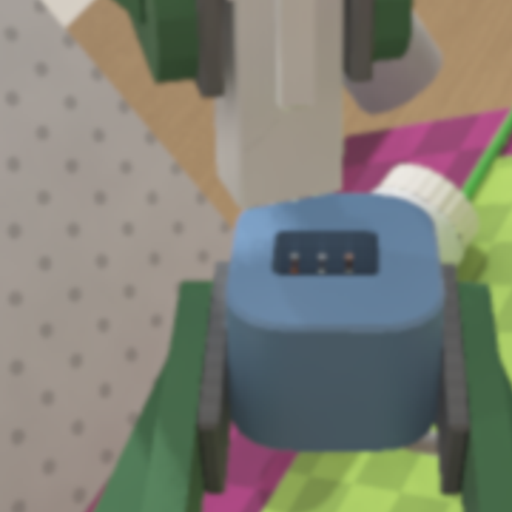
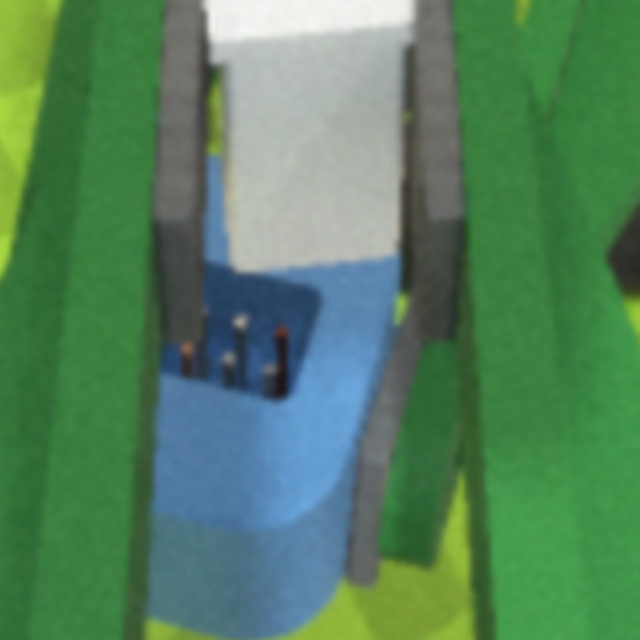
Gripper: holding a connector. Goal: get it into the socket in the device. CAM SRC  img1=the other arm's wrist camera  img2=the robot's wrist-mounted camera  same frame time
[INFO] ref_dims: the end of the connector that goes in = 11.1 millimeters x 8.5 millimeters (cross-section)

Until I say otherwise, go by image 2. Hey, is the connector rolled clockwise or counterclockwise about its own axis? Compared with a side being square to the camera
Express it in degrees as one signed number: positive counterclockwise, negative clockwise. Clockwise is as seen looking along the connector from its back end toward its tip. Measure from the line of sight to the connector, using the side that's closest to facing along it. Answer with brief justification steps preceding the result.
Across its tip, its midline runs from (226, 220) to (390, 203)
Square to the camera, that would run from (226, 212) to (391, 211)
So it's rolled about 7° counterclockwise
Answer: 7
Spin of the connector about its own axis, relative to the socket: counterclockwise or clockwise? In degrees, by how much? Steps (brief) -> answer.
Across its tip, its midline runs from (226, 220) to (390, 203)
Matched to the socket, that would run from (230, 193) to (389, 231)
So it's rolled about 23° counterclockwise
Answer: counterclockwise, 23°
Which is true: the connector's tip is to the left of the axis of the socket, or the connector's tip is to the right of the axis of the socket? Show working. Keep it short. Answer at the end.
Tip at (309, 212), socket at (227, 326)
Gap along the axis ≈ 10.6 mm
Pushed straight in, it lands at (309, 301)
Its miss has a component of 82.2 px right
Scale that way ≈ 14.38 px/mm
Offset = 82.2 / 14.38 = 5.7 mm
Answer: right
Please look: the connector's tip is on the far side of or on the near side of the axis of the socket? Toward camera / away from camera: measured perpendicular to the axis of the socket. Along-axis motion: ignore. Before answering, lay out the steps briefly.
Image 2: tip at (309, 212), socket at (227, 326)
Image 1: tip at (278, 182), socket at (326, 252)
Let g be the gap along the axis, d the offset away from image 2's camera, and s the offset to the right in image 2
s ≈ 5.7 mm
In image 2 it looks 6.9 mm out along the axis: 0.53 g + 0.85 d - 0.03 s = 6.9
In image 1 it looks 7.1 mm out along the axis: 0.84 g - 0.52 d - 0.16 s = 7.1
Solving: g = 10.6 mm, d = 1.7 mm
Answer: far side
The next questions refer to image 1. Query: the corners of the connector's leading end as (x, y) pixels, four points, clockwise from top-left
(215, 173), (313, 155), (344, 192), (240, 212)
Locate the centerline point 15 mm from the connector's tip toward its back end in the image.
(277, 48)
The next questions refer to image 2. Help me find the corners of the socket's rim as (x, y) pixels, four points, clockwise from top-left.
(168, 251), (326, 290), (289, 405), (125, 363)
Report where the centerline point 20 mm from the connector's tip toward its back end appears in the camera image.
(308, 19)
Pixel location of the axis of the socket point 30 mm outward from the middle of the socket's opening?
(215, 50)
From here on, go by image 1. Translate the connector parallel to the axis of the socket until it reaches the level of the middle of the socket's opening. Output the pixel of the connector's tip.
(280, 269)
